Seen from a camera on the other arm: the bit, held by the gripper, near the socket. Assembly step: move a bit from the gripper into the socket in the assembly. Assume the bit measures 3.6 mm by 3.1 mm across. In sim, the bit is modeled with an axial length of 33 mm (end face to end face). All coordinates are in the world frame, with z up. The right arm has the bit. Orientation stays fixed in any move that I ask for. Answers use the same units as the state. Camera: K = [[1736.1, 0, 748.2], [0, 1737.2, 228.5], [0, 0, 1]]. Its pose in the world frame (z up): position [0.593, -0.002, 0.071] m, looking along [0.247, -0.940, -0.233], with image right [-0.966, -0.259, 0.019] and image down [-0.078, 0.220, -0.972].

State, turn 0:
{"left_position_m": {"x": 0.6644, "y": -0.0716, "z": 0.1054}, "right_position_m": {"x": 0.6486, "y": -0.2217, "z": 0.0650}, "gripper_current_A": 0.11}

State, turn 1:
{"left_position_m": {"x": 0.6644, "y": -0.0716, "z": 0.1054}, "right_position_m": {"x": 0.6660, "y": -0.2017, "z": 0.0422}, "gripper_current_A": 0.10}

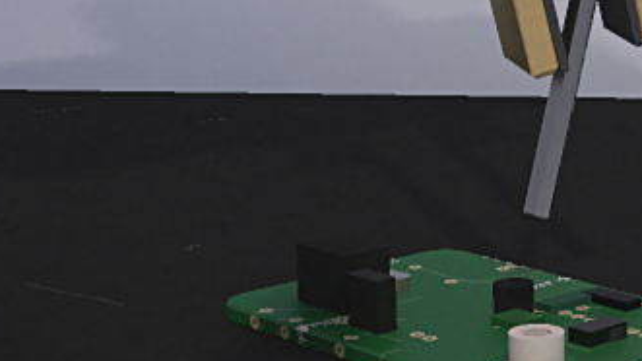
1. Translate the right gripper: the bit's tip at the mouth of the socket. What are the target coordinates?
{"x": 0.6662, "y": -0.2018, "z": 0.0275}
